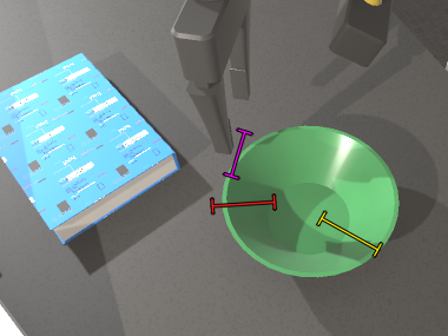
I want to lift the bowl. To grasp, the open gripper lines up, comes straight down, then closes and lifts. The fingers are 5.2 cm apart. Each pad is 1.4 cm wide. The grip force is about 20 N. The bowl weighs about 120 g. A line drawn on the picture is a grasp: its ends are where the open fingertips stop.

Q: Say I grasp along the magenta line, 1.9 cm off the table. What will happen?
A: A finger hits the bowl on the way in.
